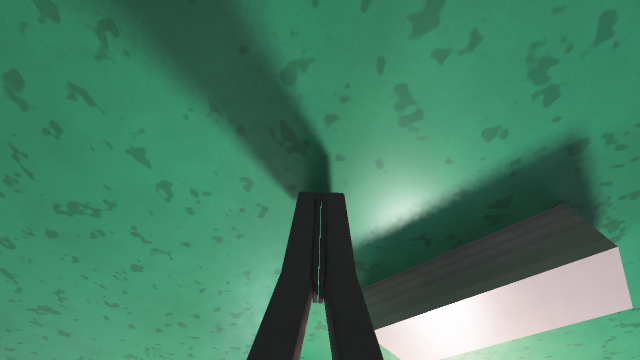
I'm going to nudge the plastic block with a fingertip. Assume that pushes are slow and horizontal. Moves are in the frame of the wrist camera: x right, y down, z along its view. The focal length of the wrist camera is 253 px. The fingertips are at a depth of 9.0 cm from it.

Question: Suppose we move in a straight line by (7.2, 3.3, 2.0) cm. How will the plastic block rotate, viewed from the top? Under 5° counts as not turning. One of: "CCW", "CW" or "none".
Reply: CW
